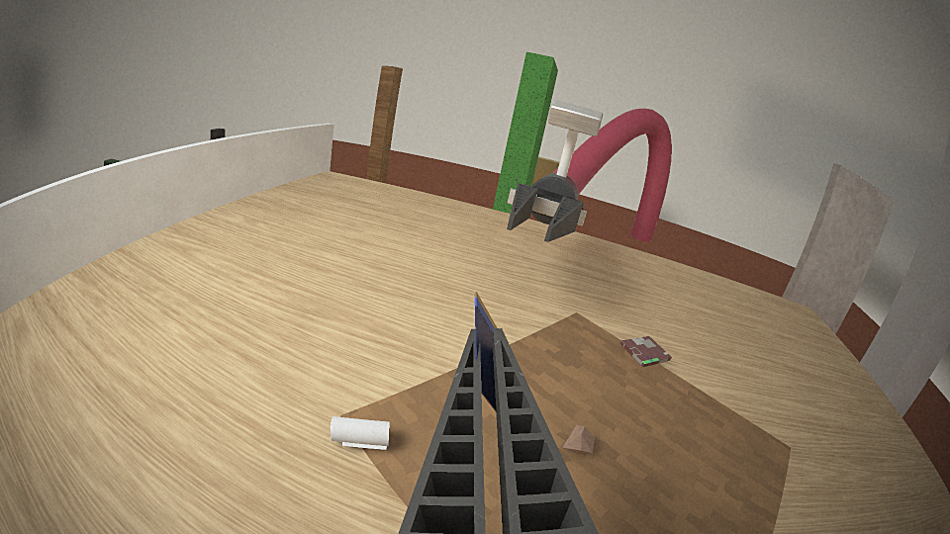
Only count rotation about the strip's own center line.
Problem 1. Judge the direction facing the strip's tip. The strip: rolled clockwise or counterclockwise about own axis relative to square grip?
clockwise

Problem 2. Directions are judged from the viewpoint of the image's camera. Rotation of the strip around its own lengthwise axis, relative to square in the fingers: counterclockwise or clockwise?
counterclockwise
